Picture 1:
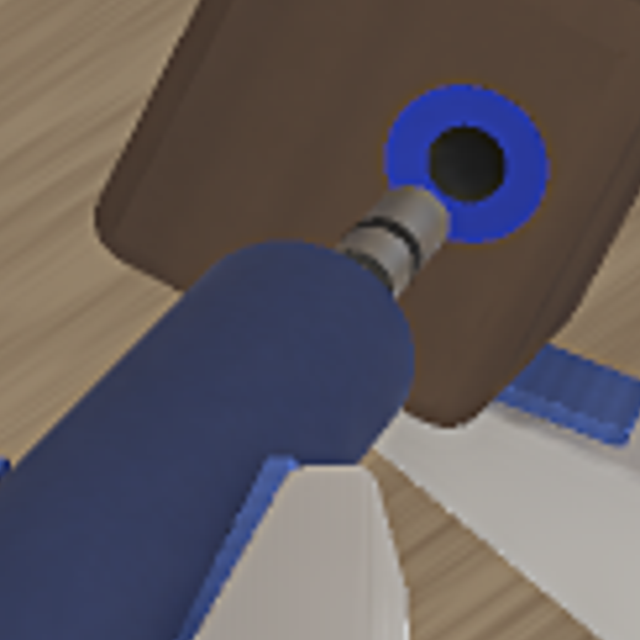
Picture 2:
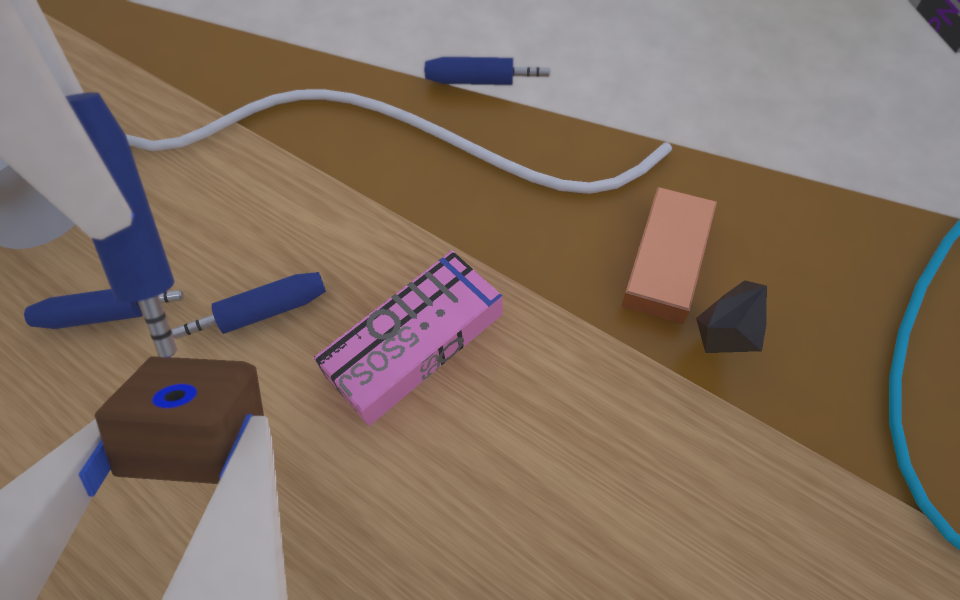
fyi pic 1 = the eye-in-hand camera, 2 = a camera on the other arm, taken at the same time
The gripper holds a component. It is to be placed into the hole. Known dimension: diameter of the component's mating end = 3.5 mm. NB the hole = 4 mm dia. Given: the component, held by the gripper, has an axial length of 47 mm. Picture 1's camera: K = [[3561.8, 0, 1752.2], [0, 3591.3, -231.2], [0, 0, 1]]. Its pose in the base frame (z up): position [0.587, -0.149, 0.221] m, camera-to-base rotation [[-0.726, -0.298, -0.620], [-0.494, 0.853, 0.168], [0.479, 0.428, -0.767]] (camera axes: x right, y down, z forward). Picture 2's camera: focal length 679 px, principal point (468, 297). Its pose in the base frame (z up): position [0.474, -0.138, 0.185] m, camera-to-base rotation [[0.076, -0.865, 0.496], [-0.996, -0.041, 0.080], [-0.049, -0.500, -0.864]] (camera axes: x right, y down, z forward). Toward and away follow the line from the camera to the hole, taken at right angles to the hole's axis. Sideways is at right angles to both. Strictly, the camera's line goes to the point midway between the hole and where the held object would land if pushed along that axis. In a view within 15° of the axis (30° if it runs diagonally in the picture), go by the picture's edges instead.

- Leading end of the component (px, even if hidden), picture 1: (415, 216)
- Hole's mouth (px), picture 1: (466, 164)
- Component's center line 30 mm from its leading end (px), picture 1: (134, 532)
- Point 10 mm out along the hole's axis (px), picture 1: (390, 228)
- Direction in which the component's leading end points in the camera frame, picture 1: [0.00, -0.29, 0.96]
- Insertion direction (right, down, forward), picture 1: [0.00, -0.19, 0.98]
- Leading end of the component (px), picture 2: (168, 354)
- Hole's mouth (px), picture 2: (174, 395)
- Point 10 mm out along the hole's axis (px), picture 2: (164, 351)
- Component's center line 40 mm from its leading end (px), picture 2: (93, 144)
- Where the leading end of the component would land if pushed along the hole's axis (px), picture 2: (178, 398)
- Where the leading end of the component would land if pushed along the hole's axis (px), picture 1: (490, 152)
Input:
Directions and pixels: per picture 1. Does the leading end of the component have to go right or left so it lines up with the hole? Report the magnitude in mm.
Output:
Left, 1.2 mm
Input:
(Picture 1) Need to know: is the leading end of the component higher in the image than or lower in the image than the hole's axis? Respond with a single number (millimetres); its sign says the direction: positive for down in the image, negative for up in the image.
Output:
-0.6
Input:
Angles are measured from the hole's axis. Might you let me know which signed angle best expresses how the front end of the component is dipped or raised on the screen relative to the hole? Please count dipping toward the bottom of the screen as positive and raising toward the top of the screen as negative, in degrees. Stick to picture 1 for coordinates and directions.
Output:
-6°
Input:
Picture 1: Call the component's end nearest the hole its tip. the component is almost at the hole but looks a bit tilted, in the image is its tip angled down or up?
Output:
its tip is angled up.
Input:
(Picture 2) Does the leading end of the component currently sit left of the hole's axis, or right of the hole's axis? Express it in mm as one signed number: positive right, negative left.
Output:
0.5
